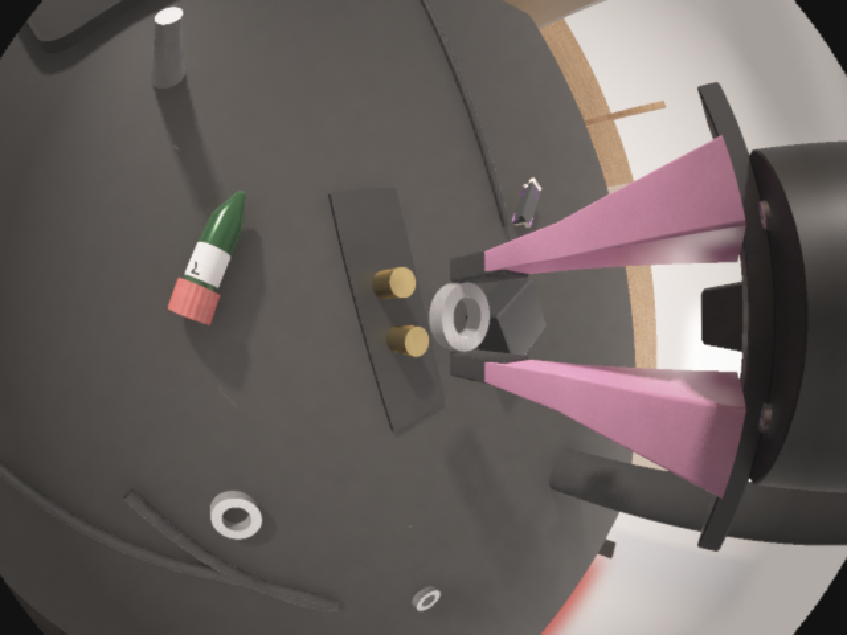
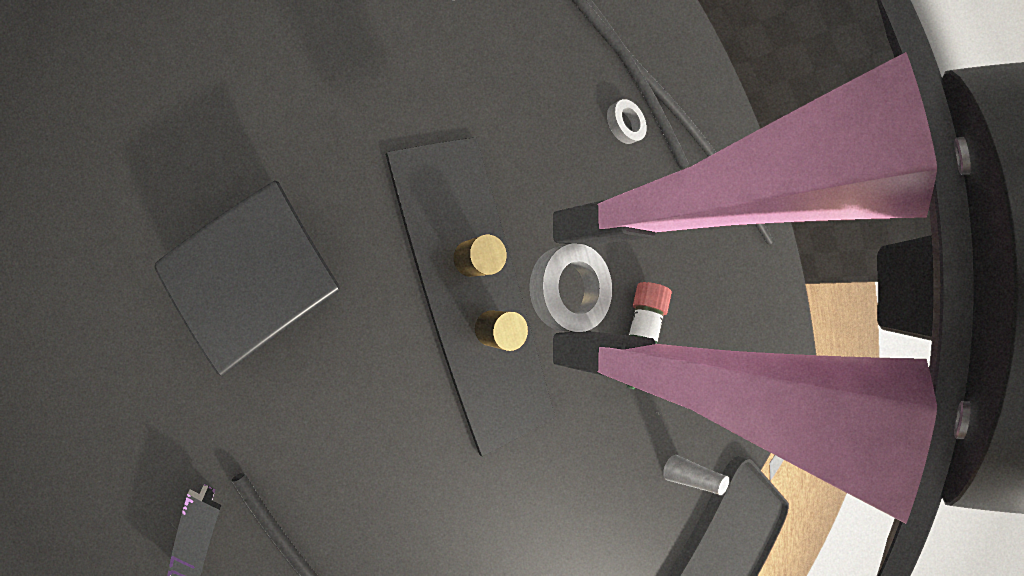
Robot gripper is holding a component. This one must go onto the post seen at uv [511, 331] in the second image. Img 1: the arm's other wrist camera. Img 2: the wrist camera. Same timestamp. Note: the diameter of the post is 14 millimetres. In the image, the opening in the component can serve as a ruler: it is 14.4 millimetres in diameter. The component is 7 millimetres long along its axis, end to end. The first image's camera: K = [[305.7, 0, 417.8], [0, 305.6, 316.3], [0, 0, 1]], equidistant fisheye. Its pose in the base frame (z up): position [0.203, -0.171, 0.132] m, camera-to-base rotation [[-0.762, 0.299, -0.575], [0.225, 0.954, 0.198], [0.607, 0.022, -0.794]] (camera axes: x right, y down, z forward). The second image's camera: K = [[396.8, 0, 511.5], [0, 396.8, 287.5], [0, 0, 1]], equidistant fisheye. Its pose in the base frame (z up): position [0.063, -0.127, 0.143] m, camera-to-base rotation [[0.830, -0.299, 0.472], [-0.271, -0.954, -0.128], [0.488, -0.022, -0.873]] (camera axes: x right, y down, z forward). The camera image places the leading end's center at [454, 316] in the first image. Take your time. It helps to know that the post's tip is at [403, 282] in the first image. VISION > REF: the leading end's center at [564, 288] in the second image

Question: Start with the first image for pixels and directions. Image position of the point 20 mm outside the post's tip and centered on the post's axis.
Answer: [431, 279]

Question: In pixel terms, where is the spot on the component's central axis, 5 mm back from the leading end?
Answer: [464, 316]

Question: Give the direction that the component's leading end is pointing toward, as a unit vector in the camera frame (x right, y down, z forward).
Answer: [-0.61, -0.05, 0.79]

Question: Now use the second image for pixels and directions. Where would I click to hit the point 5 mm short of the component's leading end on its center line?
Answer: [575, 287]

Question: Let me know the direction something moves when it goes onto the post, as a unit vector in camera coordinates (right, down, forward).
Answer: [-0.49, 0.02, 0.87]

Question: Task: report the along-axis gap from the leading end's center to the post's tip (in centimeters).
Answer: 3.26

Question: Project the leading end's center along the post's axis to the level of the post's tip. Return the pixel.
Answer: [509, 290]

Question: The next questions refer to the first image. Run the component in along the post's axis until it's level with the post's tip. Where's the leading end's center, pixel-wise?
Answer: [403, 314]

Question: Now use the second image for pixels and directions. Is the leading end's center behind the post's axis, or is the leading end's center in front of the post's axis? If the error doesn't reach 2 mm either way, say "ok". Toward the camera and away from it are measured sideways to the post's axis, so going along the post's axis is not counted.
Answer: ok

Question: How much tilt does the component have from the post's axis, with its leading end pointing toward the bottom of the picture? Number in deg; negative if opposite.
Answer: 2

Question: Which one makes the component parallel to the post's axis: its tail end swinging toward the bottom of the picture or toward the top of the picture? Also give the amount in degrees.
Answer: 2 deg down
